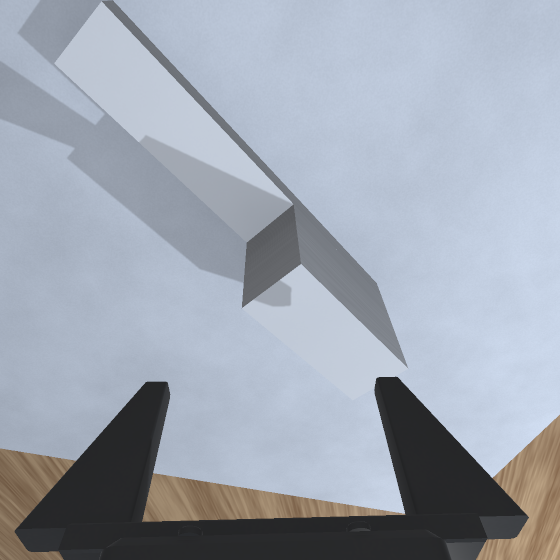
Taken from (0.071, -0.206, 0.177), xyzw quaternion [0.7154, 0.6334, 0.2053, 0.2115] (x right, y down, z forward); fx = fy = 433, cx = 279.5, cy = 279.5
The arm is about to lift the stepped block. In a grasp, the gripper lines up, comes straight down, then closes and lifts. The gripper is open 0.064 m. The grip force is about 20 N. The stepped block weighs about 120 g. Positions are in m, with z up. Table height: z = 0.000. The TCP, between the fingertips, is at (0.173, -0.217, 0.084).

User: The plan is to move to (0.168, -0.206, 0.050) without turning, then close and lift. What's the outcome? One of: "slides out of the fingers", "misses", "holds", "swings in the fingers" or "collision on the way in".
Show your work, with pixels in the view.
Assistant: Open fingertips: (213, 304) and (387, 301)
Their height above the table: 0.050 m
Way in: clear.
The fingers overlap it by 0.008 m from their tips.
They meet a corner or a slope.
That's too steep for friction to hold.
Answer: slides out of the fingers
